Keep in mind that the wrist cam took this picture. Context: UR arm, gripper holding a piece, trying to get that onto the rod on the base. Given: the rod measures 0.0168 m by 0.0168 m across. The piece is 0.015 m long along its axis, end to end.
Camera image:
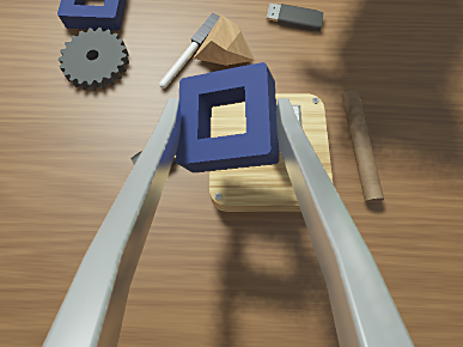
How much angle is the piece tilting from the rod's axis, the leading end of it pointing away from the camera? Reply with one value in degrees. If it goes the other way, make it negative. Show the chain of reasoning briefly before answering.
Leading end at (233, 125)
10 mm back along its center line: (225, 117)
If it were straight, that would be at (233, 116)
The difference has a component of 1.7 px toward the camera
At about 2.01 px/mm, that's 1.7 / 2.01 = 0.8 mm
Its rear end leans asin(0.8 / 10) = 5° that way, so its leading end points away from the camera
Final answer: 5

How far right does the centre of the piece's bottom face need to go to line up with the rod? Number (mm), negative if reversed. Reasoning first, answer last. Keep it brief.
Leading end at (233, 125), rod at (286, 117)
Gap along the axis ≈ 20.9 mm
Pushed straight on, it lands at (232, 141)
Its miss has a component of 48.8 px left
Scale that way ≈ 1.88 px/mm
Offset = 48.8 / 1.88 = 26.0 mm
Final answer: 26.0

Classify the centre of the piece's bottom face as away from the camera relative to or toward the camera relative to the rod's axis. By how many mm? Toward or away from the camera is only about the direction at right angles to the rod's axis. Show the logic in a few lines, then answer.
Leading end at (233, 125), rod at (286, 117)
Gap along the axis ≈ 20.9 mm
Pushed straight on, it lands at (232, 141)
Its miss has a component of 33.8 px toward the camera
Scale that way ≈ 1.72 px/mm
Offset = 33.8 / 1.72 = 19.7 mm
Final answer: 19.7 mm toward

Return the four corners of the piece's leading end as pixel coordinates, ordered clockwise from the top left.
(193, 92), (274, 77), (279, 164), (190, 173)

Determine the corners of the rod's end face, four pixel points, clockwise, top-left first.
(274, 106), (298, 106), (299, 128), (275, 128)

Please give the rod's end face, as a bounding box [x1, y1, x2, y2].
[274, 106, 299, 128]

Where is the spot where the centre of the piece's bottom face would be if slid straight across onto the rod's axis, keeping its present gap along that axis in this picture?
(292, 99)
